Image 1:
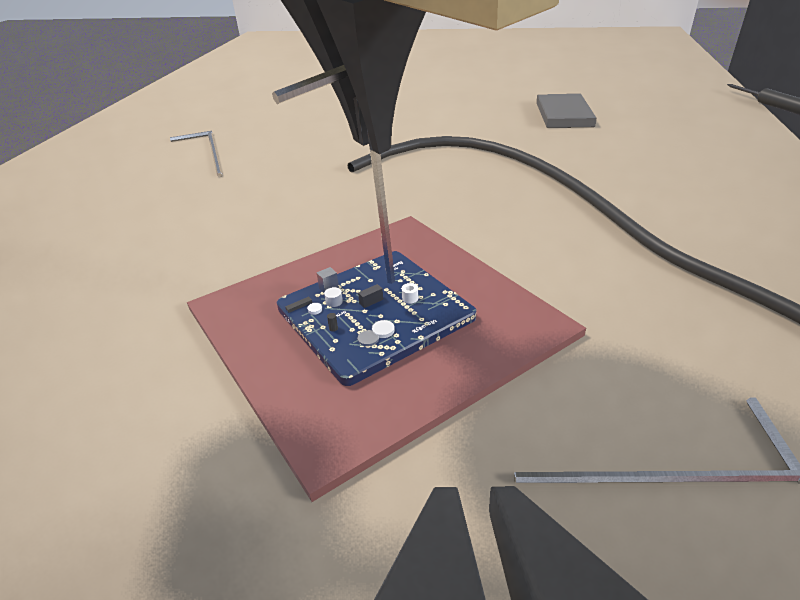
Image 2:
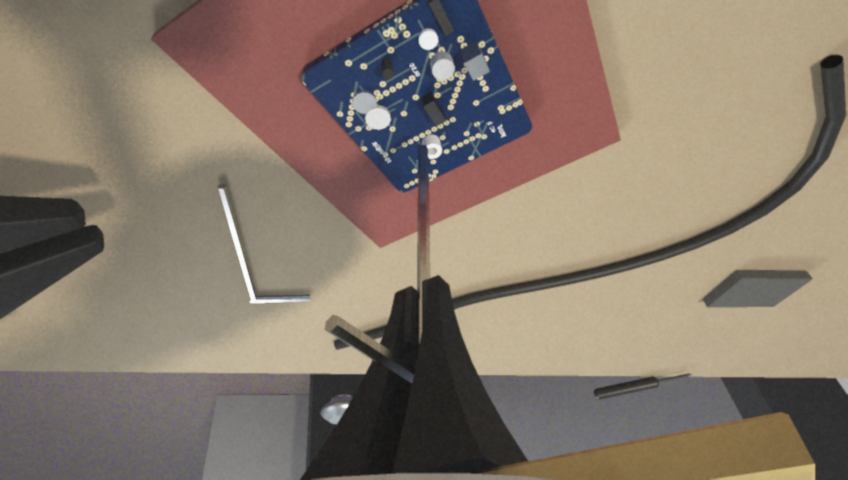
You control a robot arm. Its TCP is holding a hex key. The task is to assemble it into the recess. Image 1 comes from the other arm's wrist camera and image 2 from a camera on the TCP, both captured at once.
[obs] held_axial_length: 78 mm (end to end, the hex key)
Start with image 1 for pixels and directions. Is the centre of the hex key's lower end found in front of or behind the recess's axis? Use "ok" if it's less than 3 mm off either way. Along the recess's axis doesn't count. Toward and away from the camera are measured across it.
In front
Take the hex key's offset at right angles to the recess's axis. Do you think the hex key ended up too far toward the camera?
Yes
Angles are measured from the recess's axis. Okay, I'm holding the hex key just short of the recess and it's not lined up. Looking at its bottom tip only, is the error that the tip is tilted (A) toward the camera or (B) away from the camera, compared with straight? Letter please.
B
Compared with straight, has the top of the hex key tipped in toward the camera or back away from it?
It has tipped 6 degrees in toward the camera.
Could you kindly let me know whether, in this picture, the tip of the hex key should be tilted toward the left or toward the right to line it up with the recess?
The tip should be tilted toward the left.
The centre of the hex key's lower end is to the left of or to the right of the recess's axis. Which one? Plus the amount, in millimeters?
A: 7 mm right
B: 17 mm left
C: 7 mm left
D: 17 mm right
C
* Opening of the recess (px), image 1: (409, 288)
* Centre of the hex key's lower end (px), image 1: (391, 281)
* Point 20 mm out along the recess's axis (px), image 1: (407, 241)
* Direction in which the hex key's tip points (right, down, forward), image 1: [0.08, 0.72, 0.69]
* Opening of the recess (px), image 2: (432, 151)
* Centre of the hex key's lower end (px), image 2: (423, 148)
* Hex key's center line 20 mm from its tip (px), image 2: (423, 191)
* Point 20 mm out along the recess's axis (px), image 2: (440, 193)
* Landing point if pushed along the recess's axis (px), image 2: (421, 134)
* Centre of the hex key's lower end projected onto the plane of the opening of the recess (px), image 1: (392, 296)
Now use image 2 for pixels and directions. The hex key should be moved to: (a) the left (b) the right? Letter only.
b
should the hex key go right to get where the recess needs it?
yes
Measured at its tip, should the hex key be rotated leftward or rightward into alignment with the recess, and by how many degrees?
Leftward, 6°
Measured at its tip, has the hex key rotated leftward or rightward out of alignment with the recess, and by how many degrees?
Rightward, 6°
